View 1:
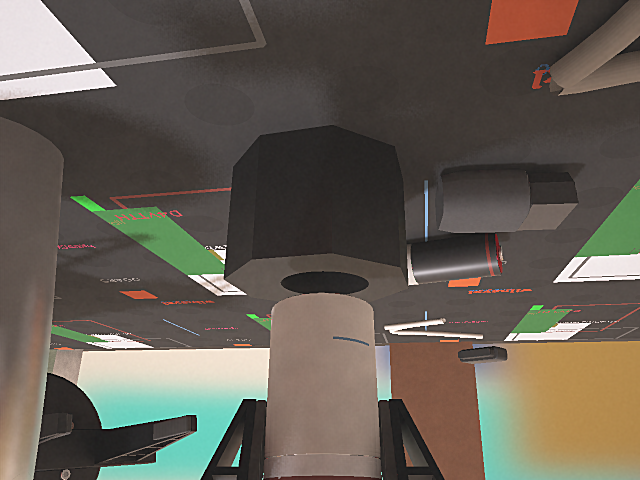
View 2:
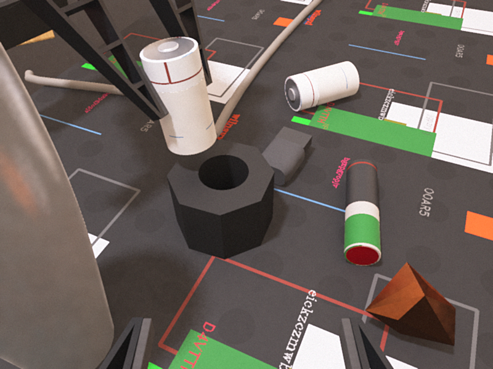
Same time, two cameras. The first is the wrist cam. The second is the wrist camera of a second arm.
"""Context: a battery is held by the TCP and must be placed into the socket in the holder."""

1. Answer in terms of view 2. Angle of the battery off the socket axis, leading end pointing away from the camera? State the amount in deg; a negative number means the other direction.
-6
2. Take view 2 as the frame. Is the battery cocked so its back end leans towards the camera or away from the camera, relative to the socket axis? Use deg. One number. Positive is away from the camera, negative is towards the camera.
+6
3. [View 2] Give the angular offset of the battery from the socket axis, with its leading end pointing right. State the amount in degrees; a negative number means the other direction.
+5
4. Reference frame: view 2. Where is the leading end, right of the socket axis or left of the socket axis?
left
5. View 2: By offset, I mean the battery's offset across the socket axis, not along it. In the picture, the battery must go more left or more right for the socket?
More right
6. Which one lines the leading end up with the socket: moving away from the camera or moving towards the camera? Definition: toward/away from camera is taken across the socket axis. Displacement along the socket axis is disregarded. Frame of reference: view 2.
towards
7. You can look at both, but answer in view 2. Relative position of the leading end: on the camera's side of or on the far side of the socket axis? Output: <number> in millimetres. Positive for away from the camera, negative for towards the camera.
+13.1
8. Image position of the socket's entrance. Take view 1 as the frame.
(324, 284)
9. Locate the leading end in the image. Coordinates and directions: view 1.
(322, 311)
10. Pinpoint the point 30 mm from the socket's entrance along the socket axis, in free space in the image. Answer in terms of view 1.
(323, 387)
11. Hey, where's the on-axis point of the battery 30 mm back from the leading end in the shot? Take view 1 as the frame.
(322, 435)
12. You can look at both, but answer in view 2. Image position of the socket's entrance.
(223, 171)
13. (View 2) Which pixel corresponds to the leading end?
(192, 140)
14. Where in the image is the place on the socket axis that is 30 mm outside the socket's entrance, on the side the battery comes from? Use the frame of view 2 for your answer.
(219, 126)
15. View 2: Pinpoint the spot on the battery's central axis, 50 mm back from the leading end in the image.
(168, 48)
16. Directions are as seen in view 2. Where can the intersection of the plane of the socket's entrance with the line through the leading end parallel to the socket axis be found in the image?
(194, 158)
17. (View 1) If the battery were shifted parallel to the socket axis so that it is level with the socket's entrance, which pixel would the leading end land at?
(323, 264)
